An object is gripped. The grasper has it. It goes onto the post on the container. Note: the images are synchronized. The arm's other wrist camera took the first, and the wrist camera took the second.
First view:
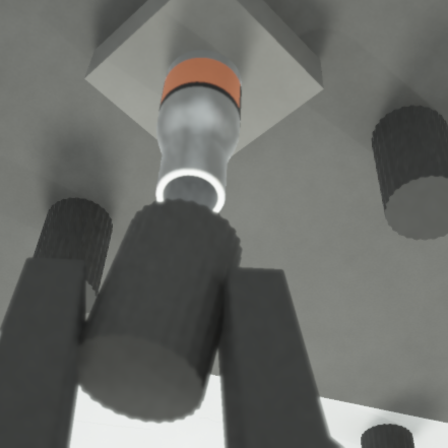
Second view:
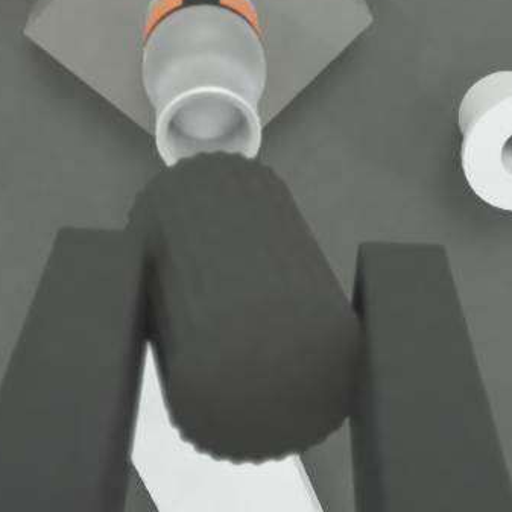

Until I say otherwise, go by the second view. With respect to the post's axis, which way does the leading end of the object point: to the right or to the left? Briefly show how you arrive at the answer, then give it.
Leading end at x=211, y=228
30 mm back along its center line: x=268, y=376
If it were straight, that would be at x=220, y=381
The difference has a component of 48.3 px to the right
At about 10.2 px/mm, that's 48.3 / 10.2 = 4.7 mm
Its back end leans asin(4.7 / 30) = 9° that way, so its leading end points to the left
Answer: left

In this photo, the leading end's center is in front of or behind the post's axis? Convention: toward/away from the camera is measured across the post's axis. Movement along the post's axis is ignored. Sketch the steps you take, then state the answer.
The second view: leading end at x=211, y=228, post at x=208, y=136
The first view: leading end at x=184, y=243, post at x=190, y=196
Let g be the gap along the axis, d the offset away from the second view's camera, and s the offset to the right in the second view
s ≈ -0.4 mm
In the second view it looks 11.1 mm out along the axis: 0.43 g + 0.9 d = 11.1
In the first view it looks 8.6 mm out along the axis: 0.65 g - 0.76 d + 0.08 s = 8.6
Solving: g = 17.8 mm, d = 3.8 mm
Answer: behind
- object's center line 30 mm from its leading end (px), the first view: x=137, y=377
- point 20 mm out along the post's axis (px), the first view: x=182, y=267
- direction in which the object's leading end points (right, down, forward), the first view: [0.21, -0.63, 0.75]
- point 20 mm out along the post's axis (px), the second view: x=213, y=209
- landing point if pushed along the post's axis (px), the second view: x=207, y=162
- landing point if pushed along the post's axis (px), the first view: x=192, y=182
